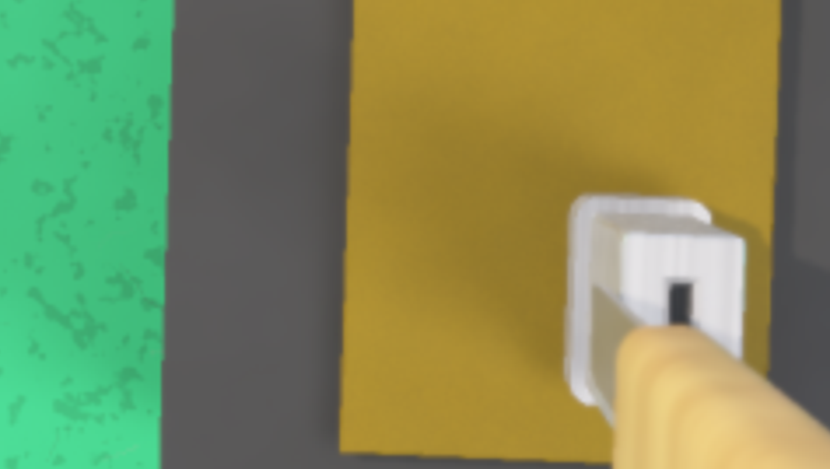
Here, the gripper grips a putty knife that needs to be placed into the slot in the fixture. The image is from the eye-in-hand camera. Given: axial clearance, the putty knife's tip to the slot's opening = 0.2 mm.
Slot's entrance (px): (681, 339)
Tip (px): (593, 325)
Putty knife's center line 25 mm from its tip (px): (620, 359)
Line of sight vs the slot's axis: 13 degrees
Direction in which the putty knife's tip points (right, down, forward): [0.04, -0.02, 1.00]
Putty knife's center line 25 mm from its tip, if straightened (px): (620, 358)
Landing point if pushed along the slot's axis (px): (593, 325)
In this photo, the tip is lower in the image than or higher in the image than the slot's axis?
Higher
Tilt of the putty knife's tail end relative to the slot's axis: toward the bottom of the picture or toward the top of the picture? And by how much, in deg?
0 degrees
